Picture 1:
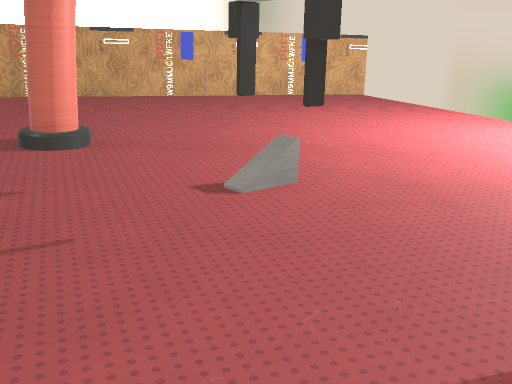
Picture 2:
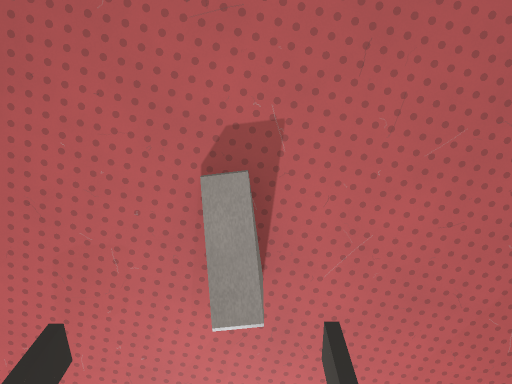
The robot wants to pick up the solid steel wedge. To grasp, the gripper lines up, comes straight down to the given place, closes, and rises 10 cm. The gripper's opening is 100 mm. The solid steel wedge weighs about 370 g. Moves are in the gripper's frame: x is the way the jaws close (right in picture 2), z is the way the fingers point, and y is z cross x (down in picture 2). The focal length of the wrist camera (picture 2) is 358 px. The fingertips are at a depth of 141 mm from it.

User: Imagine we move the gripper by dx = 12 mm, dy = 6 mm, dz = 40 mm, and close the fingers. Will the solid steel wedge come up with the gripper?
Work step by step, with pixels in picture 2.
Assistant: Open fingertips: (134, 290) and (331, 289)
Their height above the table: 41 mm
Way in: clear.
Between the pads: nothing. They close 3 mm short of it.
Answer: No.
